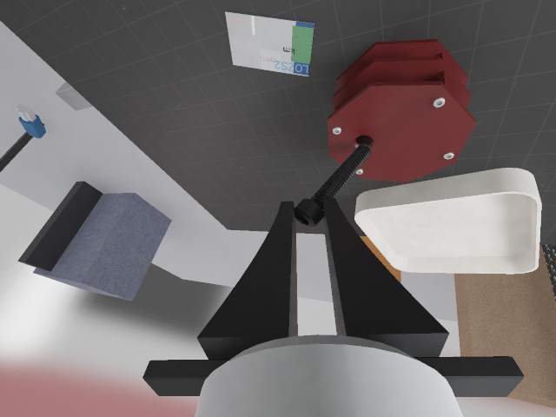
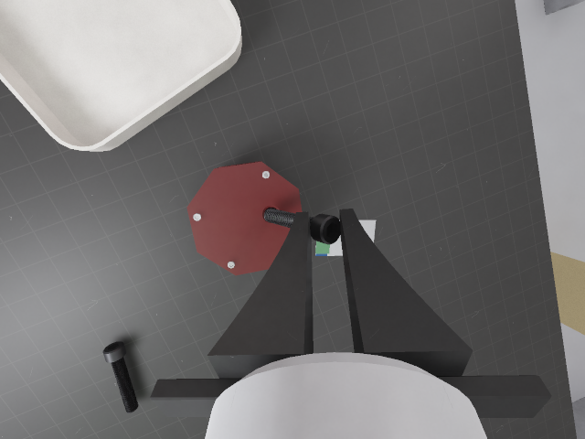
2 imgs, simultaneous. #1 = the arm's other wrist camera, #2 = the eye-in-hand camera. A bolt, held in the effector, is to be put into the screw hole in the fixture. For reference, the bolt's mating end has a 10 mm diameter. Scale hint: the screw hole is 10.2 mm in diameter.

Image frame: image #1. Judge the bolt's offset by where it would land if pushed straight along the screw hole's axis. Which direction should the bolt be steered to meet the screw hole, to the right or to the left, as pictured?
It should be steered to the left.
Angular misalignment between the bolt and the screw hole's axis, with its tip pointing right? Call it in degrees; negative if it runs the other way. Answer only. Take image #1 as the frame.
27
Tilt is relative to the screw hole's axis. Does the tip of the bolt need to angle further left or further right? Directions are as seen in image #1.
Further left
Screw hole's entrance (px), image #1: [363, 142]
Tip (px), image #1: [365, 149]
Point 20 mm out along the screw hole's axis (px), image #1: [360, 166]
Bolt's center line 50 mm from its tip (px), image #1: [317, 203]
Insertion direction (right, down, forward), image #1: [0.23, -0.84, 0.49]
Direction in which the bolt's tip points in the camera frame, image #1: [0.65, -0.68, 0.34]
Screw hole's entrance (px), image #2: [271, 214]
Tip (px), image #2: [269, 215]
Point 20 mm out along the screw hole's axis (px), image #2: [273, 220]
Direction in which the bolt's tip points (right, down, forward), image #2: [-0.59, -0.13, 0.80]
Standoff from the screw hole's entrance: 5.2 mm
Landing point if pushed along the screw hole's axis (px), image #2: [269, 213]
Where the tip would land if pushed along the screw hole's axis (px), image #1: [365, 143]
